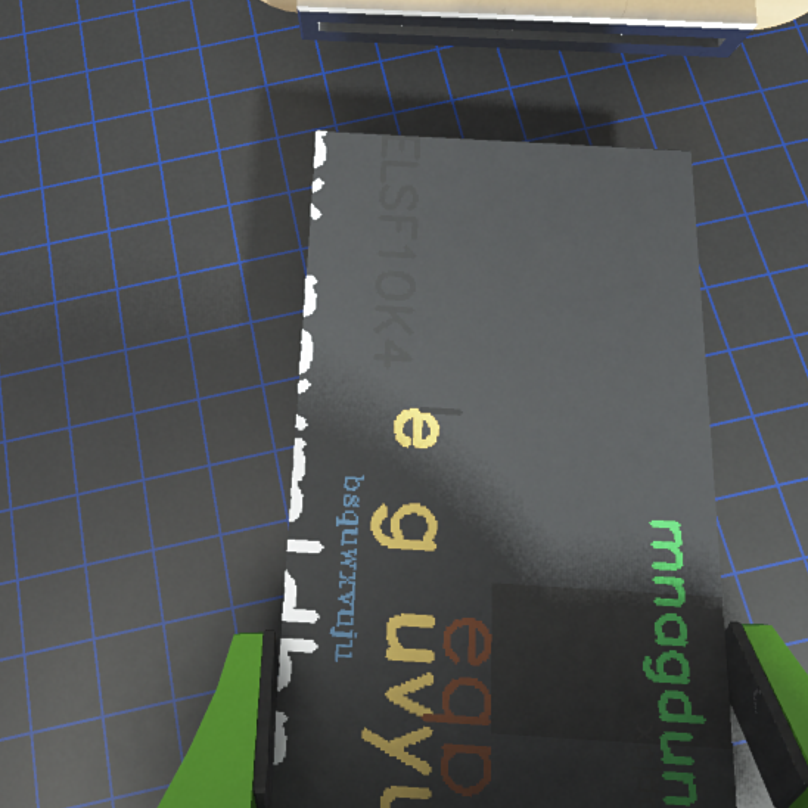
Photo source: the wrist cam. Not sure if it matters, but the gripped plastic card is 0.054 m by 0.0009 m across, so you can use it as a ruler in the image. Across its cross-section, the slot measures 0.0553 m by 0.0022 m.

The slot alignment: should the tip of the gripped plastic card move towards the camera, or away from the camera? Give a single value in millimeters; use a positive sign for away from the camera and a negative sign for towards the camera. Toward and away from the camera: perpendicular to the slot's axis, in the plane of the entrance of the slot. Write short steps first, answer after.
Leading end at [502, 141], slot at [517, 34]
Gap along the axis ≈ 12.1 mm
Pushed straight in, it lands at [503, 66]
Its miss has a component of 31.4 px away from the camera
Scale that way ≈ 3.85 px/mm
Offset = 31.4 / 3.85 = 8.2 mm
Answer: -8.2

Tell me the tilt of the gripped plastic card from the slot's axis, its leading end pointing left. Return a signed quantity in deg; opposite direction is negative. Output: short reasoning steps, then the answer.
Leading end at [502, 141]
50 mm back along its center line: [502, 500]
If it were straight, that would be at [496, 500]
The difference has a component of 5.4 px right
At about 8.04 px/mm, that's 5.4 / 8.04 = 0.7 mm
Its rear end leans asin(0.7 / 50) = 1° that way, so its leading end points left
Answer: 1

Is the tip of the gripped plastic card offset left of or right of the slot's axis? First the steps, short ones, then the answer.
Leading end at [502, 141], slot at [517, 34]
Gap along the axis ≈ 12.1 mm
Pushed straight in, it lands at [503, 66]
Its miss has a component of 13.2 px left
Scale that way ≈ 7.16 px/mm
Offset = 13.2 / 7.16 = 1.8 mm
Answer: Left

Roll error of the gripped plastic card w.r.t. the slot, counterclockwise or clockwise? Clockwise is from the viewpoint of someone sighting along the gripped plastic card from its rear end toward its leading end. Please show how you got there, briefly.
Across its leading end, its midline runs from [326, 131] to [679, 150]
Matched to the slot, that would run from [326, 135] to [682, 147]
So it's rolled about 2° clockwise
Answer: Clockwise
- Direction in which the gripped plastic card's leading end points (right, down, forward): [0.06, -0.97, 0.25]
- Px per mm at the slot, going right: 7.5
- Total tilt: 1°
